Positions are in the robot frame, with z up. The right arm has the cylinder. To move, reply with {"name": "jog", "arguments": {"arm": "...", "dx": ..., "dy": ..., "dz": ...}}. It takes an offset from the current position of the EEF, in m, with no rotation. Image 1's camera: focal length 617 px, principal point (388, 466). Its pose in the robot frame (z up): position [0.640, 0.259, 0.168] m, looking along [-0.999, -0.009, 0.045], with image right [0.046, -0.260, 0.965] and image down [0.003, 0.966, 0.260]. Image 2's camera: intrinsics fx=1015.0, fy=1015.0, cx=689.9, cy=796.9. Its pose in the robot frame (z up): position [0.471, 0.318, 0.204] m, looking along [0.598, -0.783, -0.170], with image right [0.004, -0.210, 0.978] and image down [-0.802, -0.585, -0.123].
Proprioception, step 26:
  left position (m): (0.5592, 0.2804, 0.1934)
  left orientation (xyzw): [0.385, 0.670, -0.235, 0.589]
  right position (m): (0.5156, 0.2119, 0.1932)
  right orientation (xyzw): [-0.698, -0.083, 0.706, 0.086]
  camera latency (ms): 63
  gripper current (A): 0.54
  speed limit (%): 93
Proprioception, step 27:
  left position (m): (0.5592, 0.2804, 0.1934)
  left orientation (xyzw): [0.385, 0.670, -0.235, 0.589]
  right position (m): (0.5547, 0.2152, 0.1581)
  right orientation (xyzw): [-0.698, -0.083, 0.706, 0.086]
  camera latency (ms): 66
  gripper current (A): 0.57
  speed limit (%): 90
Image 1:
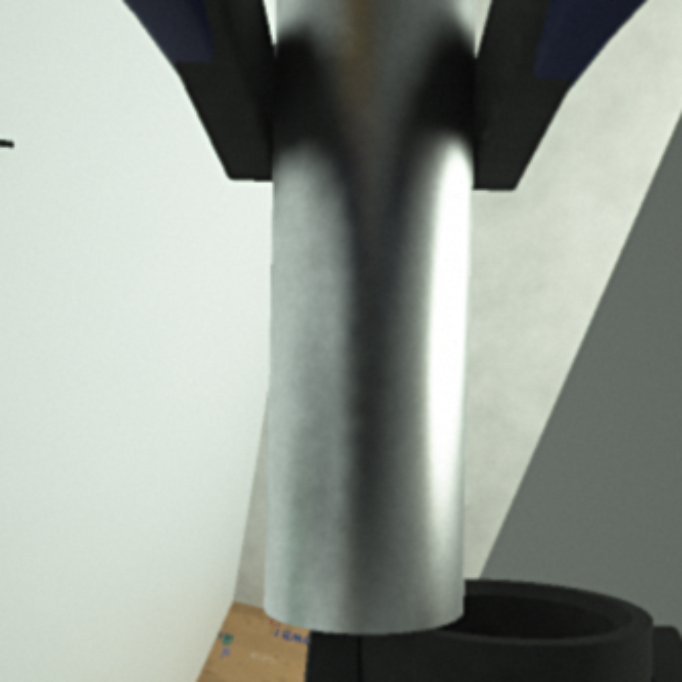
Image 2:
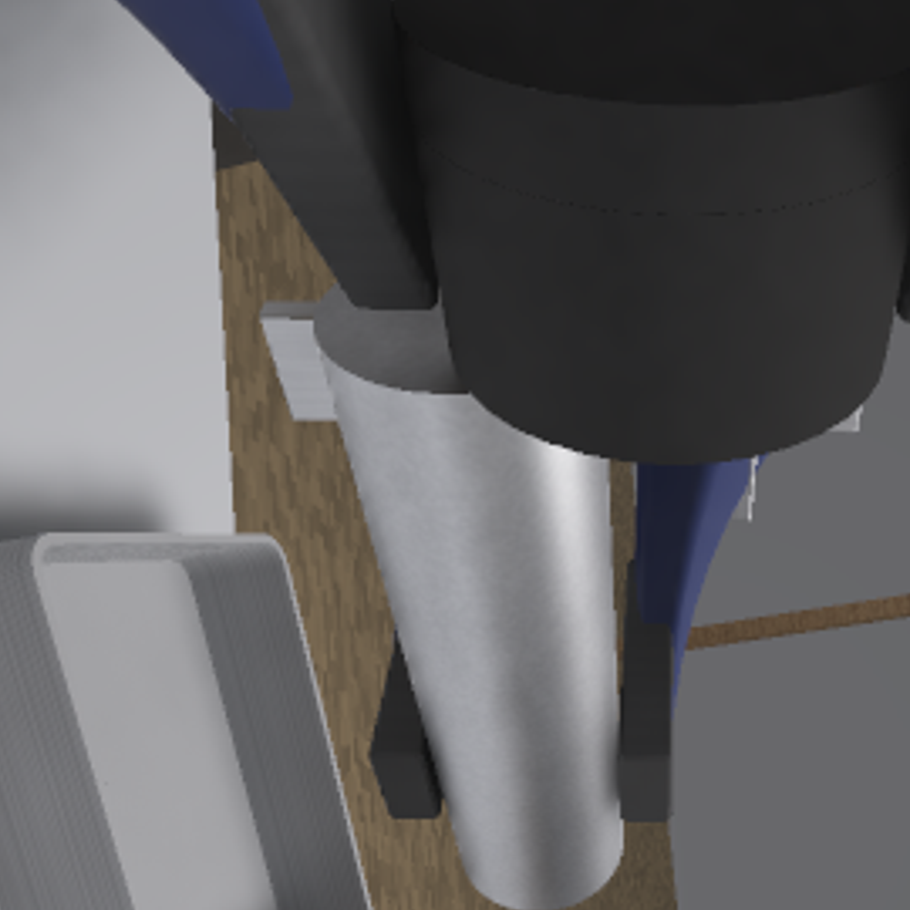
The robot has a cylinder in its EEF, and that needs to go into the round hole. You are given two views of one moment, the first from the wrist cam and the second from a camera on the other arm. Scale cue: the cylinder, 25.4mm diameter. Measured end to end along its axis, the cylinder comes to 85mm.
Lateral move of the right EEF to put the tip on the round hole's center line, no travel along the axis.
{"name": "jog", "arguments": {"arm": "right", "dx": -0.0030, "dy": -0.0045, "dz": 0.0181}}
